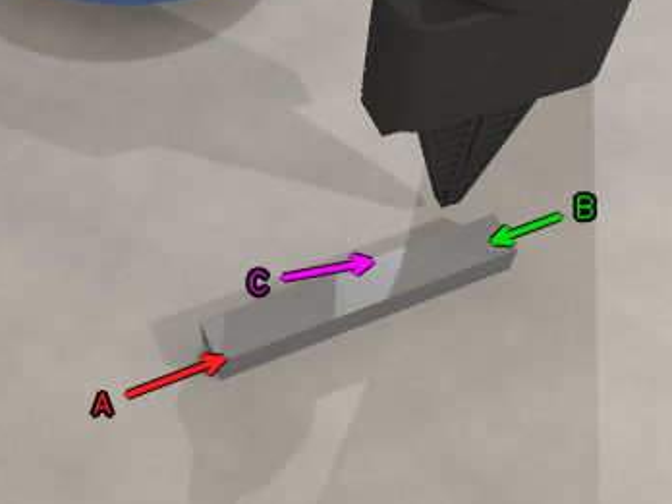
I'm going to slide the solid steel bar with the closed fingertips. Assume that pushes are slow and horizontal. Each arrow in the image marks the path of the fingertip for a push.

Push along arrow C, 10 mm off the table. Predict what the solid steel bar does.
It slides along with almost no turn.
